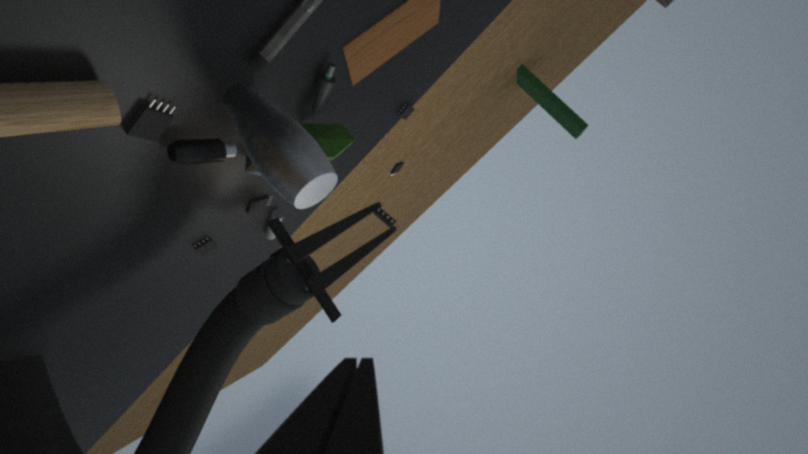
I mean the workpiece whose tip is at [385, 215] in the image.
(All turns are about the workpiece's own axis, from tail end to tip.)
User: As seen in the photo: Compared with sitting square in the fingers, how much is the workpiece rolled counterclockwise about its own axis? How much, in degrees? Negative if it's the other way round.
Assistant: 17

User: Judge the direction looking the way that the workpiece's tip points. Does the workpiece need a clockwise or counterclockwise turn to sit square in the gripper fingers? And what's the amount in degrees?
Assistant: 17 degrees counterclockwise

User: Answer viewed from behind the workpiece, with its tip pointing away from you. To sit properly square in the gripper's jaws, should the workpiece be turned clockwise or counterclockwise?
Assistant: counterclockwise
